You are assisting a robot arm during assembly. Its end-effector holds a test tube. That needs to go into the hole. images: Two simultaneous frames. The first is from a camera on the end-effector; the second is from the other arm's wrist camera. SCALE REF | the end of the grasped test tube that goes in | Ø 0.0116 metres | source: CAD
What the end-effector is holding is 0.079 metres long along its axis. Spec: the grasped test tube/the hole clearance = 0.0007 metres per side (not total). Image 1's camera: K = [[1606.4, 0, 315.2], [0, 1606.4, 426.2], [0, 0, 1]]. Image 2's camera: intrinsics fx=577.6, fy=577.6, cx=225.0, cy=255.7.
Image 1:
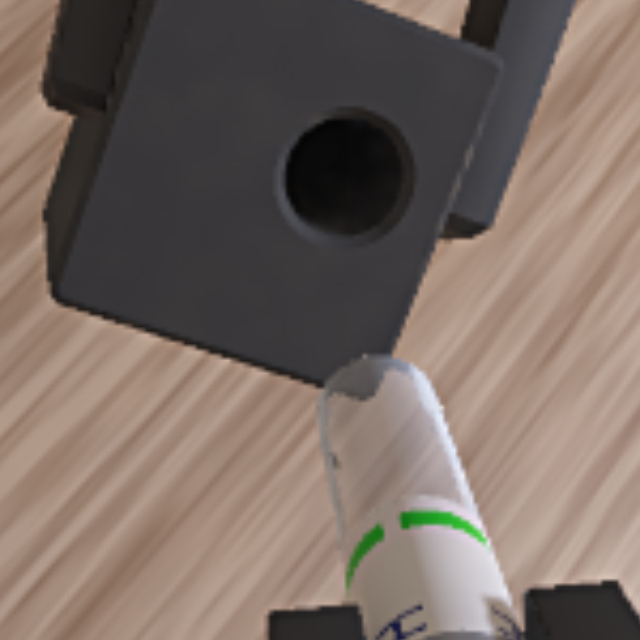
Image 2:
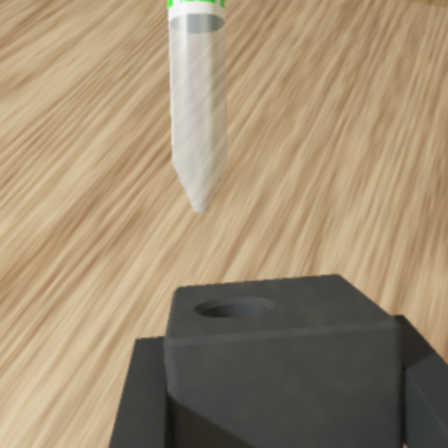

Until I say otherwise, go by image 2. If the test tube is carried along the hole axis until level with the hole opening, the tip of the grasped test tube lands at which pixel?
(207, 290)

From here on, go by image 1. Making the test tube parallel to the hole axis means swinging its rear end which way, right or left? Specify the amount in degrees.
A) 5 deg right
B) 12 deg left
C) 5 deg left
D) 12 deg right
A

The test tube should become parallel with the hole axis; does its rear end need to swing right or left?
Right

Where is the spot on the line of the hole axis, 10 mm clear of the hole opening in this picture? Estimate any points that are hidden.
(364, 196)

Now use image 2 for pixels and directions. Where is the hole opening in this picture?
(234, 306)

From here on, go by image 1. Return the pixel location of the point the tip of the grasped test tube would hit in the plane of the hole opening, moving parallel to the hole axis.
(334, 326)

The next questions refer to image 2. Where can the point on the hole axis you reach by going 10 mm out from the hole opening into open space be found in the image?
(230, 254)

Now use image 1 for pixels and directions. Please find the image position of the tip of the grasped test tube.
(365, 370)

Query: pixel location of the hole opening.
(345, 179)

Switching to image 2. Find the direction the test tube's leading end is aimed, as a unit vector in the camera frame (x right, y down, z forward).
[0.02, 1.00, 0.04]

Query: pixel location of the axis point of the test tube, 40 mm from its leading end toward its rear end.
(196, 18)

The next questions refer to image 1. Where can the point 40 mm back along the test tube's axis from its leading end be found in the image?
(418, 568)

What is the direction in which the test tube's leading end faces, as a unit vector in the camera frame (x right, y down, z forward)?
[-0.08, -0.42, 0.91]

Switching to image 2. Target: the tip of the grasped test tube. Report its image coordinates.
(201, 212)

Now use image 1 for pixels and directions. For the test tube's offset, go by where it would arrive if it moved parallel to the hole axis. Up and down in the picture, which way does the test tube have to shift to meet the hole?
Up

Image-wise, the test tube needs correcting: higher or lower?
Higher

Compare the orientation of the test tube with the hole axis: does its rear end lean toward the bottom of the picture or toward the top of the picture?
Down
